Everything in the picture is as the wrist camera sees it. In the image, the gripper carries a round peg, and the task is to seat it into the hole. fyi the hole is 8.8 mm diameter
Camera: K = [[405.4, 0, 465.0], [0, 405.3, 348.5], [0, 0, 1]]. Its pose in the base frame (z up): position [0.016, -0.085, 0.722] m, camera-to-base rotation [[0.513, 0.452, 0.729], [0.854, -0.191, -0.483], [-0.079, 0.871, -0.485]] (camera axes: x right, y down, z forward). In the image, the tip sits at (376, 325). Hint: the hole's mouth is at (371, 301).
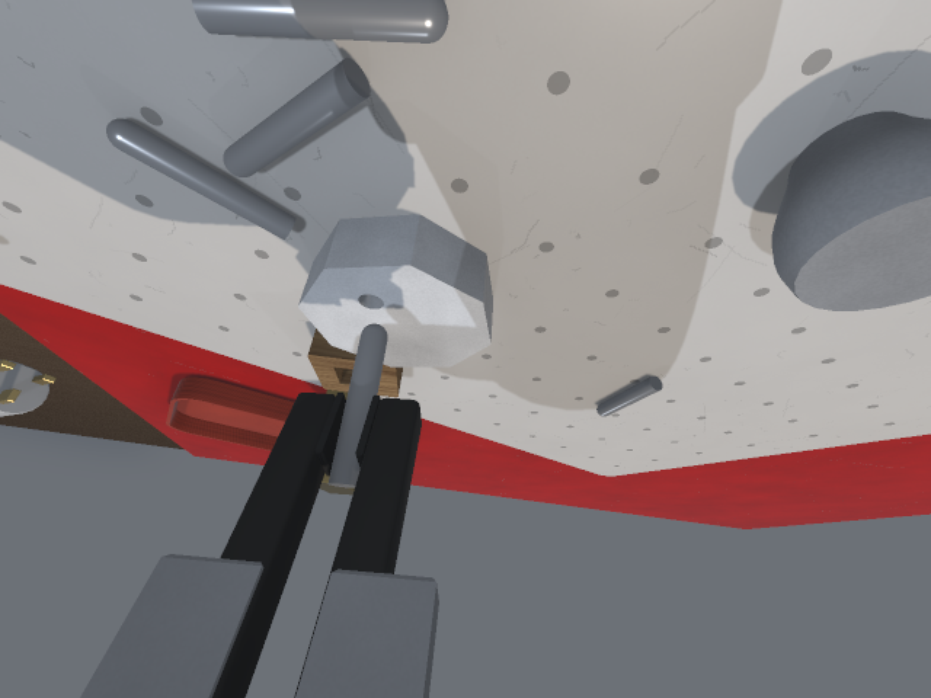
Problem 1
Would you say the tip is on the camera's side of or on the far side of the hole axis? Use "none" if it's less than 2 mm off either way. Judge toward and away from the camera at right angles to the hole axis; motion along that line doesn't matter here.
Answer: camera's side

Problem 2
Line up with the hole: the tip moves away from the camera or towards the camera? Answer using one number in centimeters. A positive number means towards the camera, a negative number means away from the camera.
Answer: -0.46

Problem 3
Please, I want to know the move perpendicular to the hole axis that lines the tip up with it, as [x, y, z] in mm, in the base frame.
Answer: [0.4, -5.8, 0.0]

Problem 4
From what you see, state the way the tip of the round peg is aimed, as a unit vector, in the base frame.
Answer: [-0.04, 0.03, -1.00]

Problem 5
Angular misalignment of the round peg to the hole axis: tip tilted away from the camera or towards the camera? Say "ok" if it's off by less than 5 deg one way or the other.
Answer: ok

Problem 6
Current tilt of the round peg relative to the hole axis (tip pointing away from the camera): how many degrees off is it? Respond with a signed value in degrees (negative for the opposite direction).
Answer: -3

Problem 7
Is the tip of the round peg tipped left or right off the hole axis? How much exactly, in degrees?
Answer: 1 deg left

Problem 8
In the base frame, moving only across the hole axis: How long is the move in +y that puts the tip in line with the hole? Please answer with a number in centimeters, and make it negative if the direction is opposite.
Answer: -0.58
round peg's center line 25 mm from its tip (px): (362, 398)
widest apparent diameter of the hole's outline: 26 px
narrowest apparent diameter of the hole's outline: 14 px
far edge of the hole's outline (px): (369, 308)
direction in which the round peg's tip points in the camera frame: [0.08, -0.90, 0.44]
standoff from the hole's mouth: 1.15 cm
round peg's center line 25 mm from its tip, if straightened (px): (361, 396)
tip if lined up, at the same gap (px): (364, 329)
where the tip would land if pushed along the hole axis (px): (382, 297)
